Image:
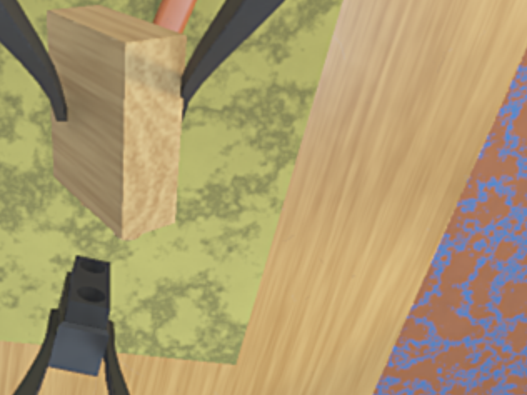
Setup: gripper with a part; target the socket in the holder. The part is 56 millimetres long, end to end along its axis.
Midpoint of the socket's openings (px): (92, 279)
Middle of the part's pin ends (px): (110, 217)
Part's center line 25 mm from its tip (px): (110, 138)
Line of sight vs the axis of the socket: 63°
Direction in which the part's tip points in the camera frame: [-0.02, 0.90, 0.44]
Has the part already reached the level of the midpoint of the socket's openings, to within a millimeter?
No
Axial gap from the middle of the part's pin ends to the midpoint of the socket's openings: 28.9 mm
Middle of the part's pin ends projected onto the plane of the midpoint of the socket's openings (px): (86, 304)
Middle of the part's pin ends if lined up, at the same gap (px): (113, 199)
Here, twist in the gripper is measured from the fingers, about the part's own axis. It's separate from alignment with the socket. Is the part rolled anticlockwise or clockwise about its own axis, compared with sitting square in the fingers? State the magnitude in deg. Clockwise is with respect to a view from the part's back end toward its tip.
Anticlockwise, 32°
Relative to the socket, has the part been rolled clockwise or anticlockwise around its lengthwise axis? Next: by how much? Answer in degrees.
Anticlockwise, 32°
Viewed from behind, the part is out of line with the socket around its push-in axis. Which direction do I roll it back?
Clockwise
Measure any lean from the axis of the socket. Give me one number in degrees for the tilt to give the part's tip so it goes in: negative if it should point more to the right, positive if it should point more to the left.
+13°
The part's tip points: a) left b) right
b
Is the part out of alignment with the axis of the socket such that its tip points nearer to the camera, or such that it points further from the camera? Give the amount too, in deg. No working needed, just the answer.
Further, 12°
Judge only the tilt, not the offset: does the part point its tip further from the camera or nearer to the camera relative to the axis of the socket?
Further
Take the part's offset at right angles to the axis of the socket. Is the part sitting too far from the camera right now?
No
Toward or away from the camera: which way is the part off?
Toward the camera
